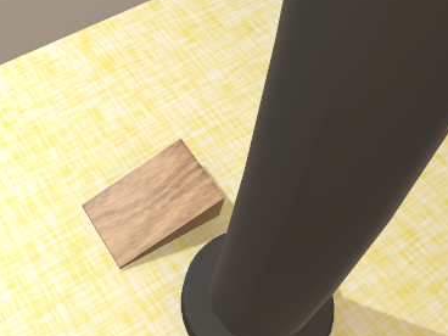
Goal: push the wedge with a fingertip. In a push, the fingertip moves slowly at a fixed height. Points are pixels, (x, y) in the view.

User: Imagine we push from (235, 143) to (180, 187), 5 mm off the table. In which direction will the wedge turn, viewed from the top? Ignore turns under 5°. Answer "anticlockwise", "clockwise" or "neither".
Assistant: neither

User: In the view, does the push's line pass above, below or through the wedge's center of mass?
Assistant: Through it

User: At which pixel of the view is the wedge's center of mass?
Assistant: (164, 198)

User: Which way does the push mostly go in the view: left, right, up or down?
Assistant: left
